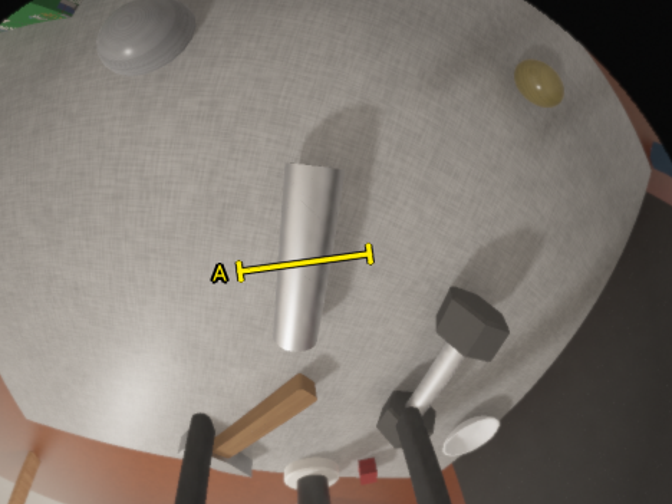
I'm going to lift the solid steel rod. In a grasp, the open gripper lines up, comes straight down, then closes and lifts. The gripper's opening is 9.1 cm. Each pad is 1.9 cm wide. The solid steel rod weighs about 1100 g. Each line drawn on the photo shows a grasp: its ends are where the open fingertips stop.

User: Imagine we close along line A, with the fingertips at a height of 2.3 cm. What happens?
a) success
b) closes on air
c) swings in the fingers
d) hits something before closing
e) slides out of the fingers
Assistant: e
